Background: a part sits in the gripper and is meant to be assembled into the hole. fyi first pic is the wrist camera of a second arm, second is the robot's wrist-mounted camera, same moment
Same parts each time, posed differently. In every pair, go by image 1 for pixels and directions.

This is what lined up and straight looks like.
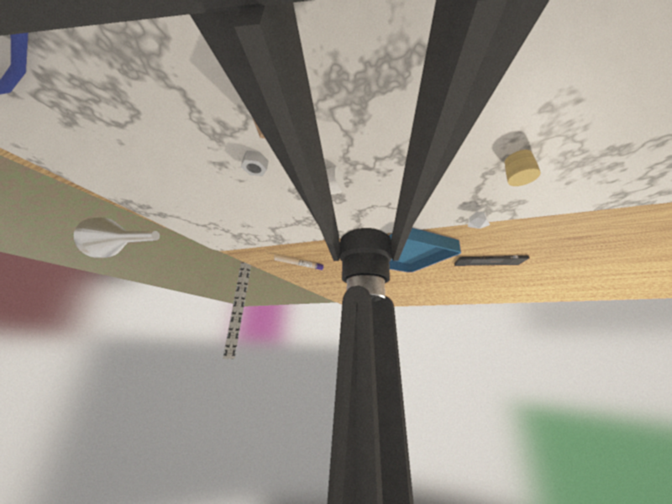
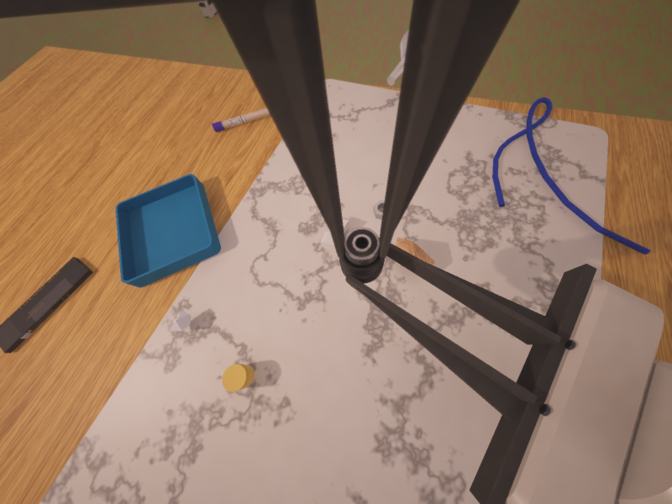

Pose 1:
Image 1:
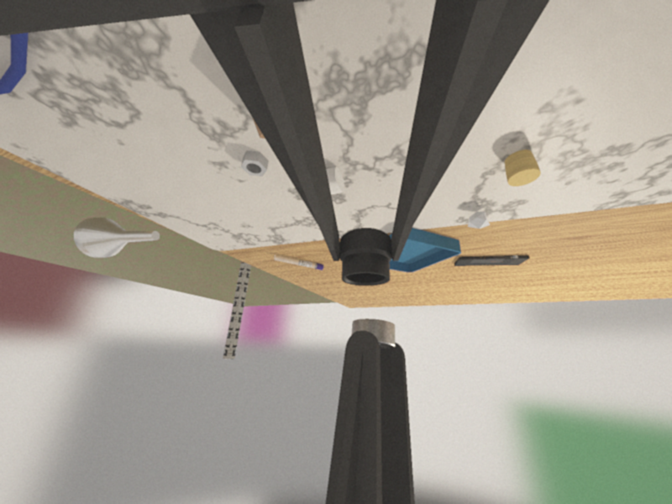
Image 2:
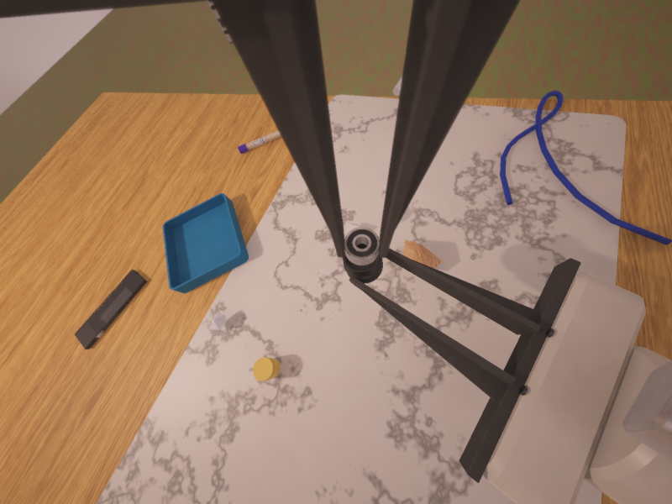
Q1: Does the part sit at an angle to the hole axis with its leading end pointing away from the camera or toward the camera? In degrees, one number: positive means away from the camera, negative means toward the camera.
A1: 6

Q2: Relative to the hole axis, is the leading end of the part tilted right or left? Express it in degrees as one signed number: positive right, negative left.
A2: 3
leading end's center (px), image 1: [373, 324]
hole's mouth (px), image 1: [365, 279]
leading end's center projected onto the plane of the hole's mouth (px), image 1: [372, 276]

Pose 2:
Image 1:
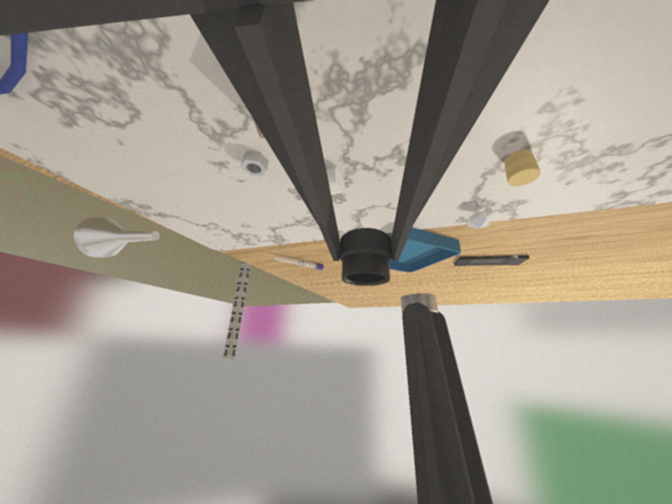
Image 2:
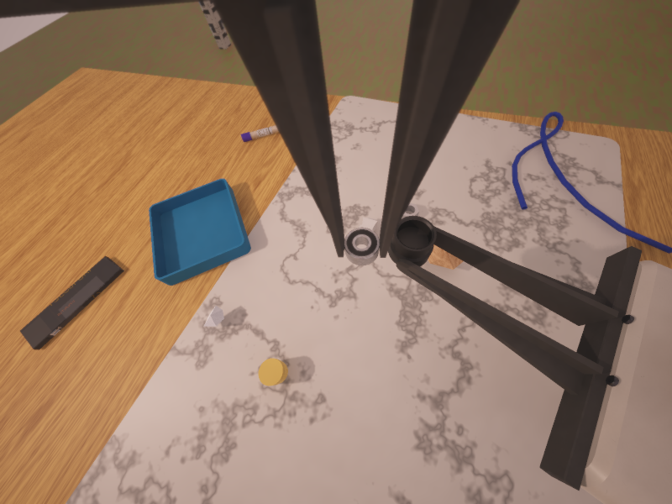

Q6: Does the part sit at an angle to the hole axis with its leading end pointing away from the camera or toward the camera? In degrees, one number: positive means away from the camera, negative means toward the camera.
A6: 0

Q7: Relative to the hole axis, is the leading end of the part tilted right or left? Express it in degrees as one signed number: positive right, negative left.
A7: -1
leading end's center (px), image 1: [417, 297]
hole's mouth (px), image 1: [365, 279]
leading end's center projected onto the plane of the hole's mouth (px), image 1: [417, 289]

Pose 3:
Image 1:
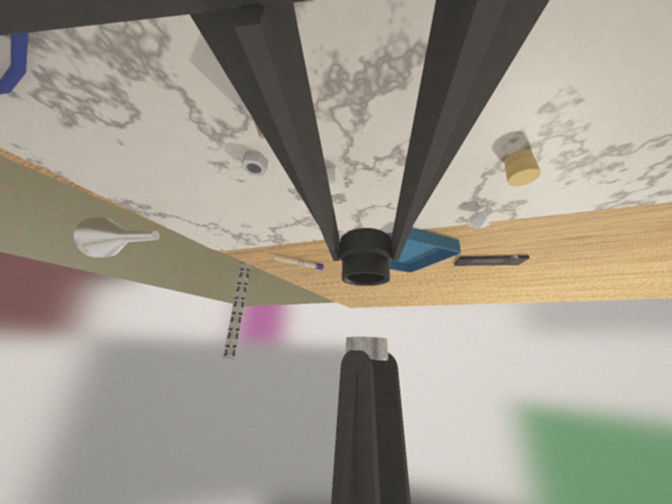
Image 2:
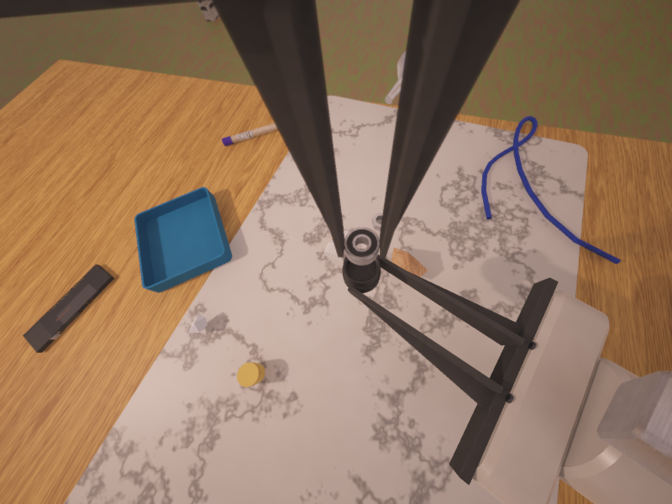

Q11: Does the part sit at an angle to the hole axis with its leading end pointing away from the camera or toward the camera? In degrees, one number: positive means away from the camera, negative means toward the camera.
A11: 0

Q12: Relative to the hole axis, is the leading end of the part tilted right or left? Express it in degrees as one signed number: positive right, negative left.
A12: 0
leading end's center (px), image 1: [366, 338]
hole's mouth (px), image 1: [365, 279]
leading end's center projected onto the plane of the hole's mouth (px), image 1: [366, 279]

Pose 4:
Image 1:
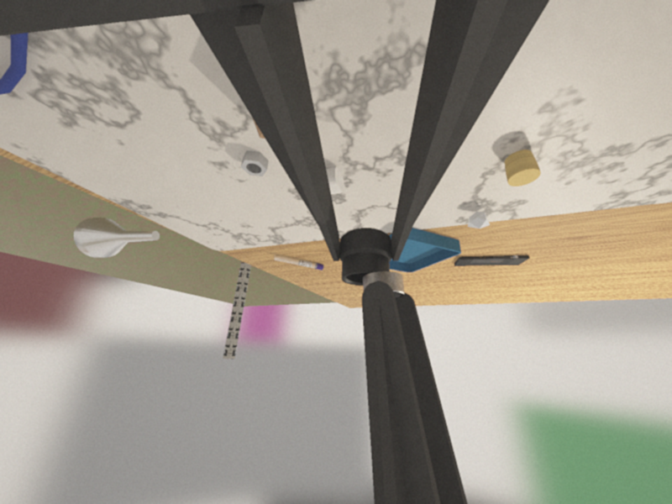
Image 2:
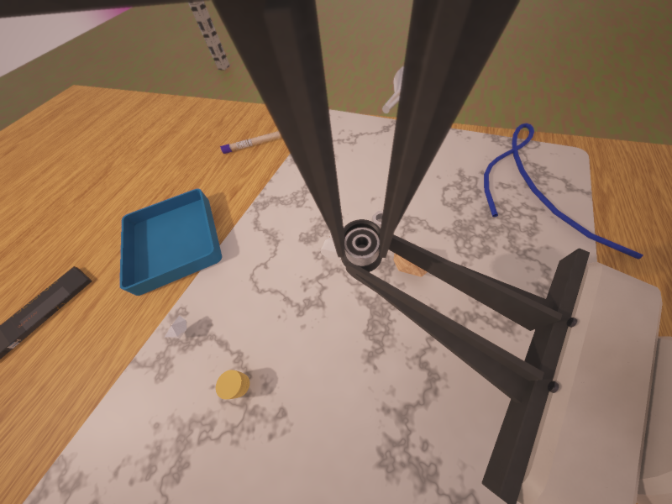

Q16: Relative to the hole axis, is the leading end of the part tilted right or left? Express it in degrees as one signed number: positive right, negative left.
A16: -3
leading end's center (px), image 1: [382, 277]
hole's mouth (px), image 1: [365, 279]
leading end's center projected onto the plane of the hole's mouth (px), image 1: [382, 276]
